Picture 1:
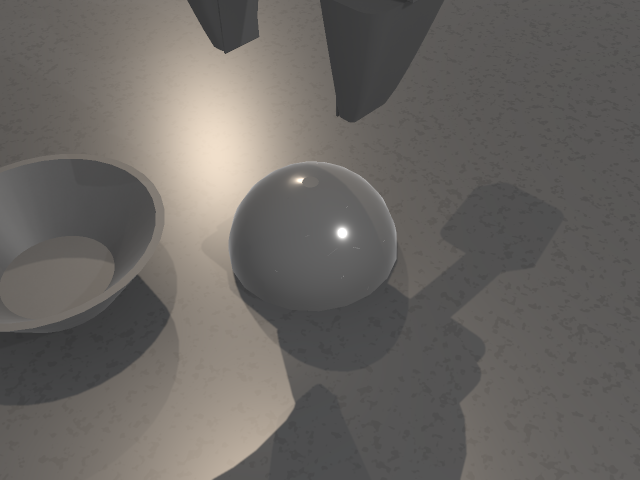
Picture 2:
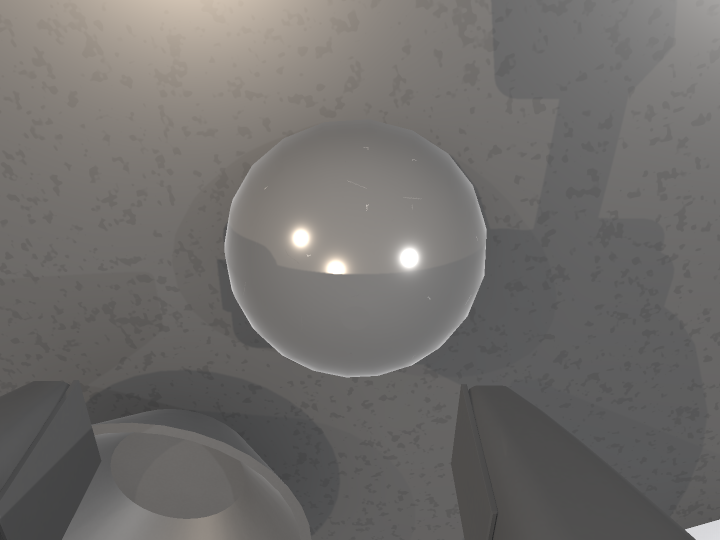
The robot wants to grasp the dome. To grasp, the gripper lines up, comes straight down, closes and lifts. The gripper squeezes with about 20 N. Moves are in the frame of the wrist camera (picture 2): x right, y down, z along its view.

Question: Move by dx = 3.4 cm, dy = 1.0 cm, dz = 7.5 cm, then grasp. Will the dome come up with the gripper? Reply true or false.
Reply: false
